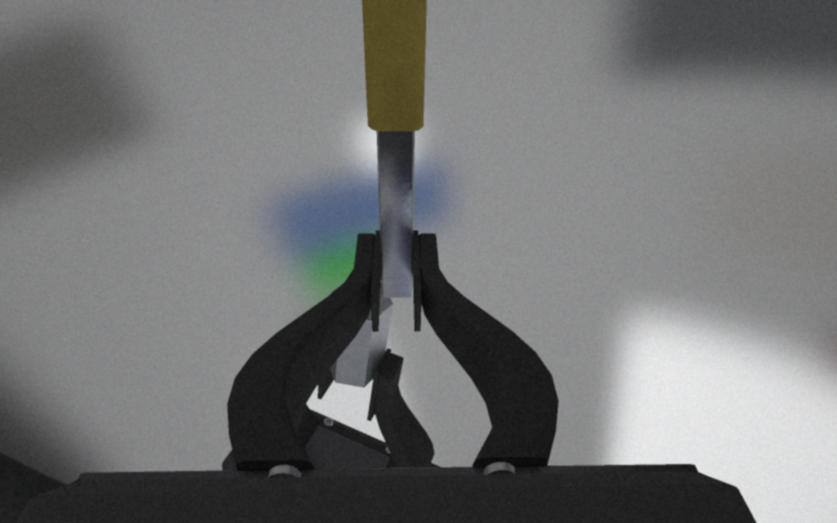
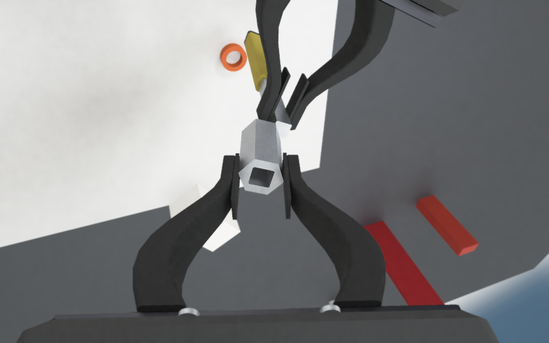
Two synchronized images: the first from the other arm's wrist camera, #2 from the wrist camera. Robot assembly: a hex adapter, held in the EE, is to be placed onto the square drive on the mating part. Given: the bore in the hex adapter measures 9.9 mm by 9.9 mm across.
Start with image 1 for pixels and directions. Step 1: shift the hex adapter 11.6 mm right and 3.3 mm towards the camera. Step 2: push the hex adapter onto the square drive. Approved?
Not yet. Swing the hex adapter's back end 7° right, pivoting on its leading end. Roll it 7° clockwise, as seen from its back end. Then make that move, and guide it straight on.
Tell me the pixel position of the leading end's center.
(362, 297)
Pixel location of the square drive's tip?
(397, 287)
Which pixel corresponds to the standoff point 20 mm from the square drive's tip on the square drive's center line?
(397, 330)
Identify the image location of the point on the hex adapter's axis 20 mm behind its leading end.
(357, 337)
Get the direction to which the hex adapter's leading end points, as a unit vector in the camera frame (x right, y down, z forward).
[0.15, -0.76, -0.64]
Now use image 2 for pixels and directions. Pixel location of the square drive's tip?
(281, 129)
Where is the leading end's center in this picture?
(261, 135)
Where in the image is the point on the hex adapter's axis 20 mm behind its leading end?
(261, 157)
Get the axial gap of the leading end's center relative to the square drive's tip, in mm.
7.0
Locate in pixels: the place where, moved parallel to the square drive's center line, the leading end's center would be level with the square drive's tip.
(259, 128)
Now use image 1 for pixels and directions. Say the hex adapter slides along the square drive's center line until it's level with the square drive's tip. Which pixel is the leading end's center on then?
(360, 281)
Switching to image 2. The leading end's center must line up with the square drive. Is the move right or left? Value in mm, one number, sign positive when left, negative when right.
-11.1
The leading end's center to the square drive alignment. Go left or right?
Right
